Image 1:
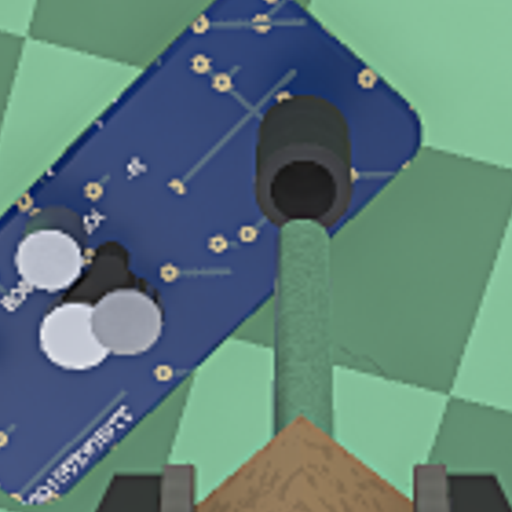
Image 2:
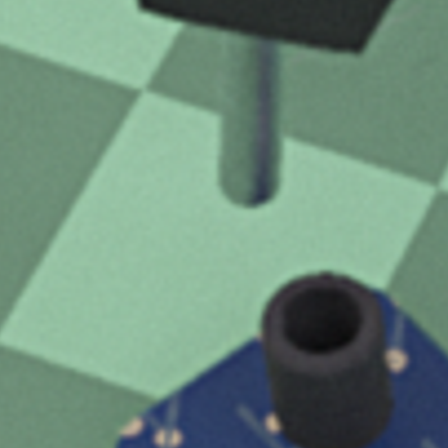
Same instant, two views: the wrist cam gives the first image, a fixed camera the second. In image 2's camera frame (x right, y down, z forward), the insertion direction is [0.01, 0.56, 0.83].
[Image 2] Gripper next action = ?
Swing the held round peg's tail end 6.4° to the left, pivoting on its tip. Shift the held round peg 0.0039 m to the right and 0.0010 m toward the viewer. Then slide it straight in.

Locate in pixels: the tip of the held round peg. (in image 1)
(302, 239)

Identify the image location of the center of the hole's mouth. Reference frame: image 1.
(303, 190)

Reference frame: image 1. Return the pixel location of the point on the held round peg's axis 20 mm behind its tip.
(303, 381)

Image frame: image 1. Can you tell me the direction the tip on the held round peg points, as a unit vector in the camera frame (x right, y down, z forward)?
[0.00, -0.34, 0.94]

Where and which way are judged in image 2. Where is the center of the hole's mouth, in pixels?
(321, 320)

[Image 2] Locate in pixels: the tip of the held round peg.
(249, 184)

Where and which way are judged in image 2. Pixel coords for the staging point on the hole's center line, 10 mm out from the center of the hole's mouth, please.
(311, 248)

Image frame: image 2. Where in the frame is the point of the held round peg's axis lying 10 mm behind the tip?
(252, 107)

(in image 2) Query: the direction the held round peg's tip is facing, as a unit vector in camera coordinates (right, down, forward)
[-0.11, 0.55, 0.83]

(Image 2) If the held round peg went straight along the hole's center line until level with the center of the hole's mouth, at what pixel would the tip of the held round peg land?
(271, 317)

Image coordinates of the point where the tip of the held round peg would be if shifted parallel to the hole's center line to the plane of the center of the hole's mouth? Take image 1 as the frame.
(302, 153)

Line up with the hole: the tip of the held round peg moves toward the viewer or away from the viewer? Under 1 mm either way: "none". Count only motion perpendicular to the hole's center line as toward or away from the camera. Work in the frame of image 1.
Away

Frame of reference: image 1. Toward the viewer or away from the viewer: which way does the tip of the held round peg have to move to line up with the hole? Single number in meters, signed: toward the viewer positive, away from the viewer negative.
-0.0040

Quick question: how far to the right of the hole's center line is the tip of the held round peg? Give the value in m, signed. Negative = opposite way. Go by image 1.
-0.0001
